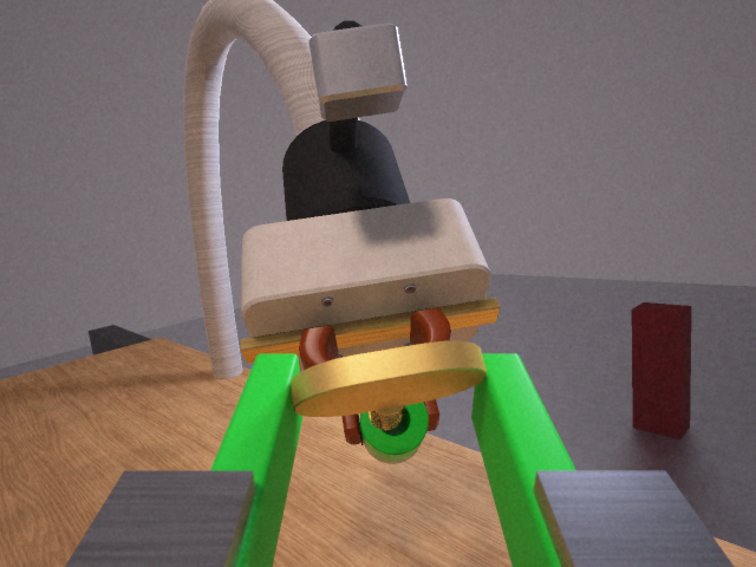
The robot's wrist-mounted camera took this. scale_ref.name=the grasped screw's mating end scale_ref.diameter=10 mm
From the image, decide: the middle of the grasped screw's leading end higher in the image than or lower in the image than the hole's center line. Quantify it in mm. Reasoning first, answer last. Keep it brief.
Tip at (385, 413), hole at (394, 418)
Gap along the axis ≈ 25.1 mm
Pushed straight in, it lands at (384, 429)
Its miss has a component of 10.6 px down in the image
Scale that way ≈ 2.97 px/mm
Offset = 10.6 / 2.97 = 3.6 mm
Final answer: Lower, 3.6 mm

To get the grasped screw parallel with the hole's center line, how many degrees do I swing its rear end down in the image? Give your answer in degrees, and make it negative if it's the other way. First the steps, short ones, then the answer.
Tip at (385, 413)
50 mm back along its center line: (390, 369)
If it were straight, that would be at (389, 361)
The difference has a component of 8.5 px down in the image
At about 4.73 px/mm, that's 8.5 / 4.73 = 1.8 mm
Its rear end leans asin(1.8 / 50) = 2° that way, so its tip points up in the image
Final answer: -2

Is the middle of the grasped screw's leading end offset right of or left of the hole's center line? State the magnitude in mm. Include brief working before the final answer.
Tip at (385, 413), hole at (394, 418)
Gap along the axis ≈ 25.1 mm
Pushed straight in, it lands at (384, 429)
Its miss has a component of 10.3 px left
Scale that way ≈ 2.91 px/mm
Offset = 10.3 / 2.91 = 3.5 mm
Final answer: Left, 3.5 mm

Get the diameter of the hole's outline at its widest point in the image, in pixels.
33 px

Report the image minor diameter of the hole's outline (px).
32 px

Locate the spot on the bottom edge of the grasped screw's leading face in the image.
(385, 430)

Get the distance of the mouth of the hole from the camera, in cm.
17.6 cm

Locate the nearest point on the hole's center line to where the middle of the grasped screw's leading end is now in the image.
(397, 401)
